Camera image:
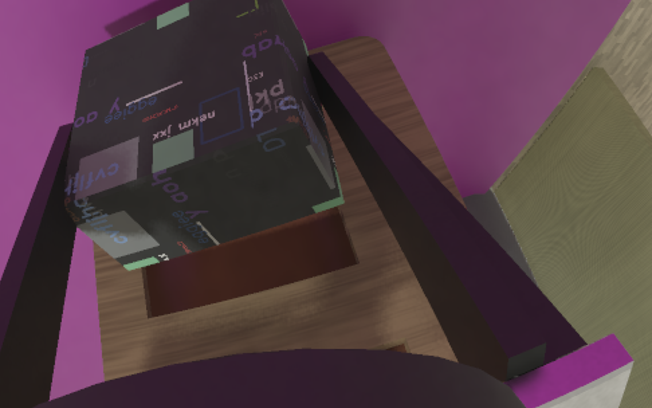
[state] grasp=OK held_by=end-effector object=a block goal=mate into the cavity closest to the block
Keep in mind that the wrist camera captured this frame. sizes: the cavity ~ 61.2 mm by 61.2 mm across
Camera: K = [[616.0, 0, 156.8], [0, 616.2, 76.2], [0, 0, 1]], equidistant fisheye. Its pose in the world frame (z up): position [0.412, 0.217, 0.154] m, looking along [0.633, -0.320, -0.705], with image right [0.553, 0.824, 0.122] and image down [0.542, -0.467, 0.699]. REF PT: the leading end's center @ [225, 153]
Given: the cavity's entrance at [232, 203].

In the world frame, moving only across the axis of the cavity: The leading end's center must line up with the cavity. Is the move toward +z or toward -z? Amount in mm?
+z, 1 mm

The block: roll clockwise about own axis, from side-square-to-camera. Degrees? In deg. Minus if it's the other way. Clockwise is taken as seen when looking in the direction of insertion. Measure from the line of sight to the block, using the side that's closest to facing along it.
+23.8

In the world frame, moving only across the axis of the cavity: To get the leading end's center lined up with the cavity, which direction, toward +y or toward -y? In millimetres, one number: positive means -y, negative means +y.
+2

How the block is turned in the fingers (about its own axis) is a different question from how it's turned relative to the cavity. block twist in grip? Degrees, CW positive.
+7.1°

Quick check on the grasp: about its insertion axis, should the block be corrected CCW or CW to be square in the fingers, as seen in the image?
CCW

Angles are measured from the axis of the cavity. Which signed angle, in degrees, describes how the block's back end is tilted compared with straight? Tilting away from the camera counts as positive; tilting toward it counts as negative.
+8.1°

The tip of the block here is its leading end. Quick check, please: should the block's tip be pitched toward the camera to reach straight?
No

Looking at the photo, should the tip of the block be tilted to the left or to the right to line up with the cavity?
To the left.

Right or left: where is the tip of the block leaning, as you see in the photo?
right

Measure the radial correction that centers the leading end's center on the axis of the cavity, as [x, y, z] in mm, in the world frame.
[-0.8, -2.5, 1.1]

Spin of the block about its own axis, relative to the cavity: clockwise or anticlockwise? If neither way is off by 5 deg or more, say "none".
clockwise

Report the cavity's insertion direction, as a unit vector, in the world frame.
[0.95, -0.31, 0.00]

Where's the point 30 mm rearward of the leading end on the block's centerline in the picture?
[171, 82]

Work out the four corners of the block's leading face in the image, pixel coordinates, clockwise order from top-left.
[141, 116], [304, 49], [341, 203], [133, 268]

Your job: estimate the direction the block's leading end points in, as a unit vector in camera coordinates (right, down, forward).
[0.50, 0.65, 0.56]

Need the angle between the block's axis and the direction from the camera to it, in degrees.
46.2 deg

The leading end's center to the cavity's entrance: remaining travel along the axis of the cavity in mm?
24 mm

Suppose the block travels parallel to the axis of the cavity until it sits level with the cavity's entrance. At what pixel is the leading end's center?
[239, 198]
